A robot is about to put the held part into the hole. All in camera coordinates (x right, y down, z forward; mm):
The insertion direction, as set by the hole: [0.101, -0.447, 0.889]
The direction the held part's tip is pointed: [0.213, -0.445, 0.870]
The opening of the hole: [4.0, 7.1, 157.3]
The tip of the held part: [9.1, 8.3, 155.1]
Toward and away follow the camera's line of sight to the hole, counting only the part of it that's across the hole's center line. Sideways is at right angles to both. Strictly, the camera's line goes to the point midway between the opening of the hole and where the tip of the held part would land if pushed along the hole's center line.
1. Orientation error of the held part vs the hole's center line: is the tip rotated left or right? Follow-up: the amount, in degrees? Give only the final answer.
Right, 6.5 deg
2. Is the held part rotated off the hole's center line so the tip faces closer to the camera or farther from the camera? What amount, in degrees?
Closer, 1.0 deg
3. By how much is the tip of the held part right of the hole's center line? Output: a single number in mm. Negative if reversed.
5.3
